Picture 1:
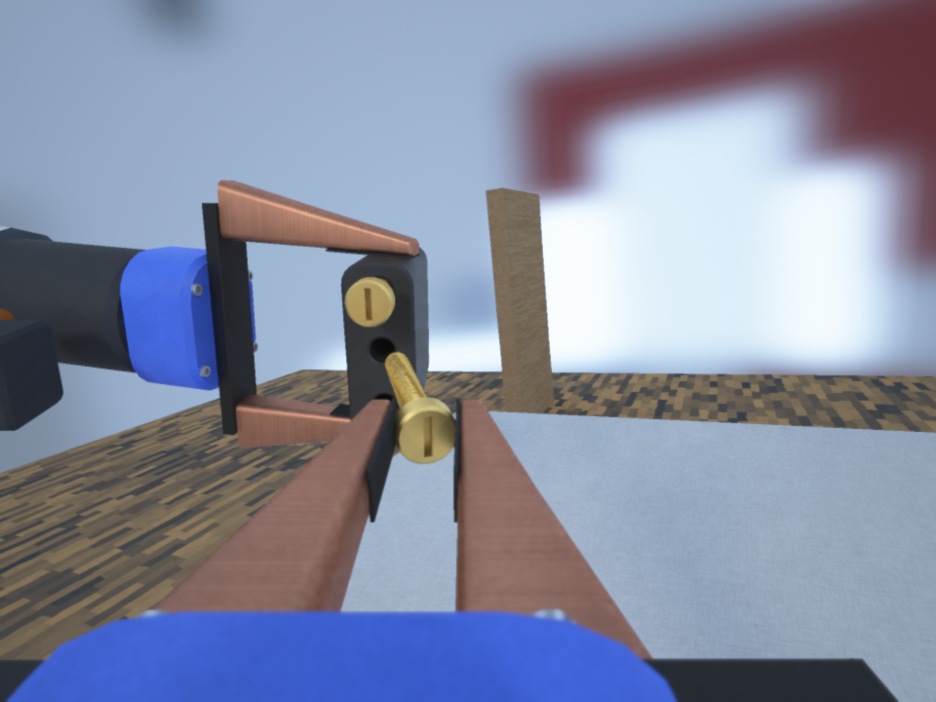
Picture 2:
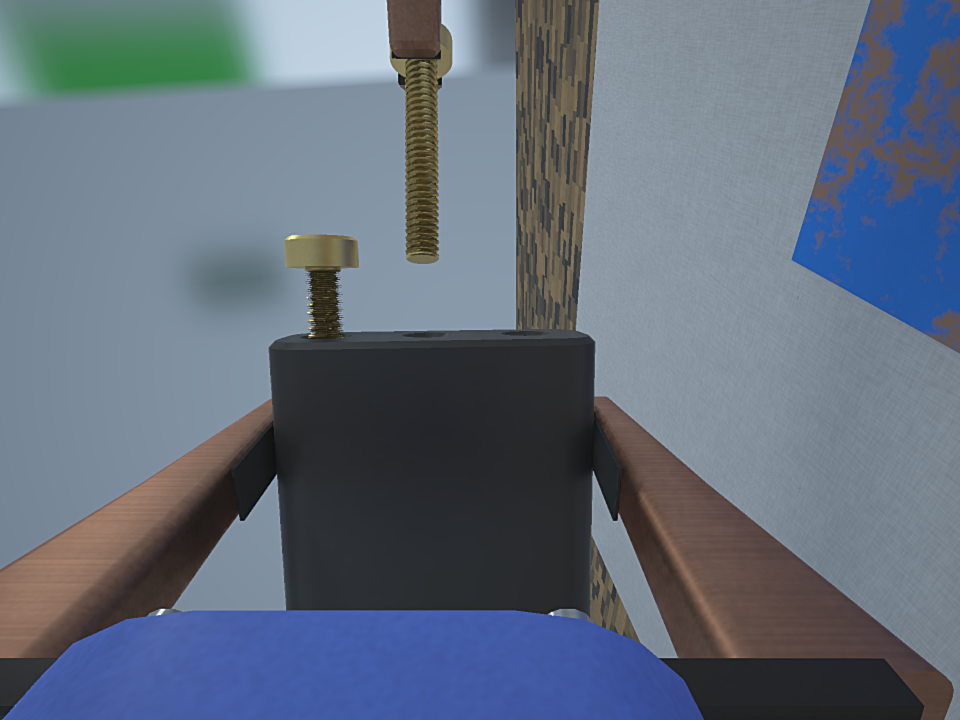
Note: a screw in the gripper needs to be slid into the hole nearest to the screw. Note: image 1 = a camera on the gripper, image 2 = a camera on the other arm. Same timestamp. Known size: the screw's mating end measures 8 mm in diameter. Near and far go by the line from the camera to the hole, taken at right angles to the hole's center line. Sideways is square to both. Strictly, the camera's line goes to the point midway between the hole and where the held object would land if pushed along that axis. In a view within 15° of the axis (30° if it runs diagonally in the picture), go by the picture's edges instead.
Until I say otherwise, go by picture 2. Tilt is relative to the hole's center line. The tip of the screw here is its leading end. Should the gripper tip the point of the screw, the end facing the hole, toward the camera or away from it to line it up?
Away from it
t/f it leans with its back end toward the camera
false
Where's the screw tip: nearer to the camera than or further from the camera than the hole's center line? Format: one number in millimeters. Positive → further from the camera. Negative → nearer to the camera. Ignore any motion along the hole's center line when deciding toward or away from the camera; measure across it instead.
8
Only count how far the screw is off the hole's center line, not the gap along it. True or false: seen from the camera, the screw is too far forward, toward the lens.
False
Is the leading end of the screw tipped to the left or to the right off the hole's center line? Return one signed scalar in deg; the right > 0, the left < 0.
-1
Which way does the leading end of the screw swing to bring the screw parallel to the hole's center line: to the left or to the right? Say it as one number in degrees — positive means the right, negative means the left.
1
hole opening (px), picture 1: [381, 351]
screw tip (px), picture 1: [396, 362]
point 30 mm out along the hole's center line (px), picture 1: [367, 379]
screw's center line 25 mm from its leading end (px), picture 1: [408, 389]
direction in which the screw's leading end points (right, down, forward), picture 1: [-0.26, -0.29, 0.92]
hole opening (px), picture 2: [427, 334]
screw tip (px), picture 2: [422, 259]
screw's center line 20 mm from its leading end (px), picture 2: [421, 177]
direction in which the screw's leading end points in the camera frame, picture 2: [0.02, 0.99, -0.12]
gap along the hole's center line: 17 mm
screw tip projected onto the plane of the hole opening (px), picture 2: [424, 331]
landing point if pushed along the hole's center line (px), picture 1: [402, 348]
